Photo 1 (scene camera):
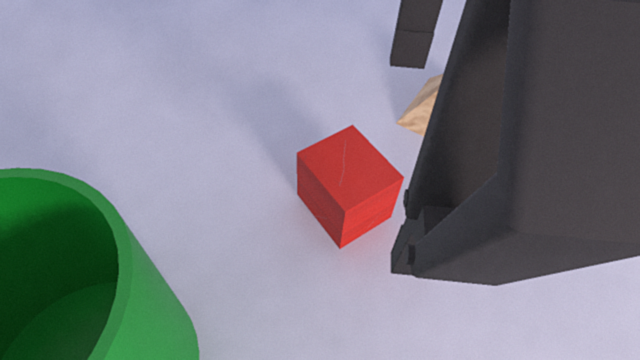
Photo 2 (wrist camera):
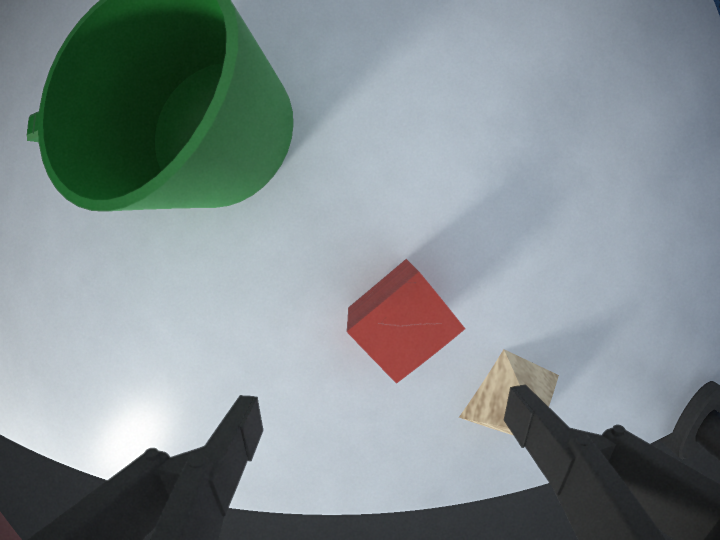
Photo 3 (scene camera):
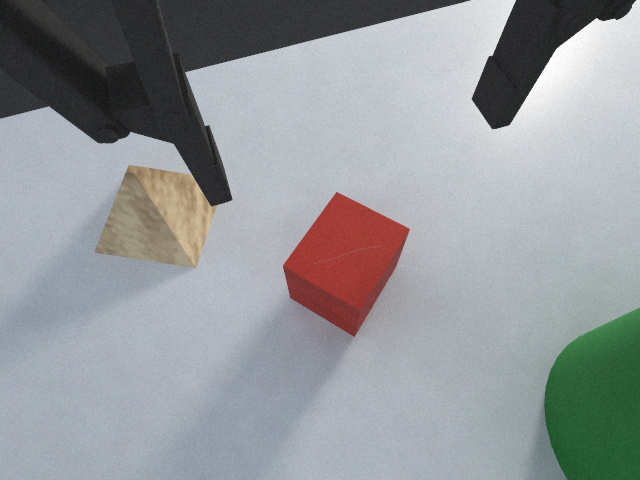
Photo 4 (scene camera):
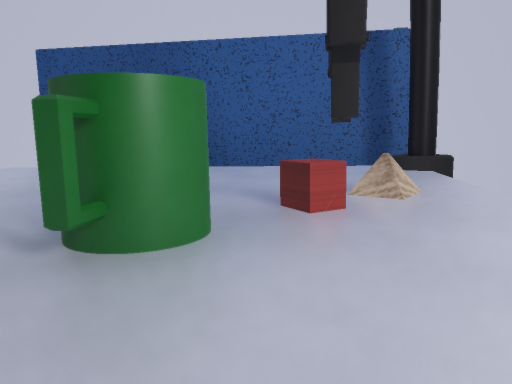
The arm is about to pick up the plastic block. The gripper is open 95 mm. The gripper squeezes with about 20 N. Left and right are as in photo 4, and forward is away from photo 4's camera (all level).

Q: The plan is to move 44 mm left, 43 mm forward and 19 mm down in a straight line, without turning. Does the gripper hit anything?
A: No.
